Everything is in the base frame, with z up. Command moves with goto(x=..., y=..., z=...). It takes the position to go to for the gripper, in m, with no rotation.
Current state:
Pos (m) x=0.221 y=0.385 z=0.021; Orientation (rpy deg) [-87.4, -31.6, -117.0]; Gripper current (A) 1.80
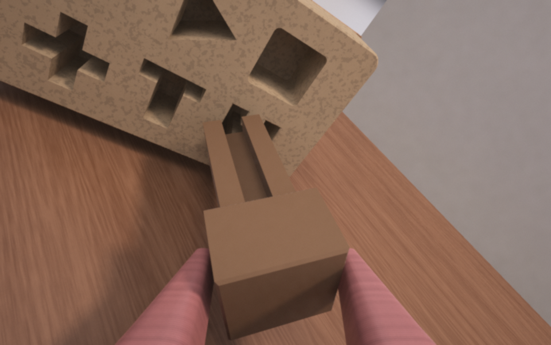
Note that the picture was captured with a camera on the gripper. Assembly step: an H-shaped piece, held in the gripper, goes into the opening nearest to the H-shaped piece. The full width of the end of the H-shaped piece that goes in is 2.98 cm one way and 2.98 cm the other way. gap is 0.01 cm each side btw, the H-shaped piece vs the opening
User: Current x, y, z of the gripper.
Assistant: x=0.221 y=0.385 z=0.021
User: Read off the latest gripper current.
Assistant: 1.80 A
